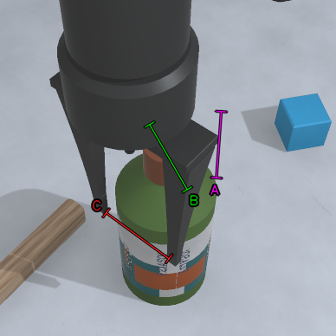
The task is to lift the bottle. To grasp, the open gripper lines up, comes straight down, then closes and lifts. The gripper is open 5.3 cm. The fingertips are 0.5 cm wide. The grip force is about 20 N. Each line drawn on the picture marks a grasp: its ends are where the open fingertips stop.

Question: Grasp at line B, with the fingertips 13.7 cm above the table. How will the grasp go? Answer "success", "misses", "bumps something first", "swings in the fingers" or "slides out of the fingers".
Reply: success
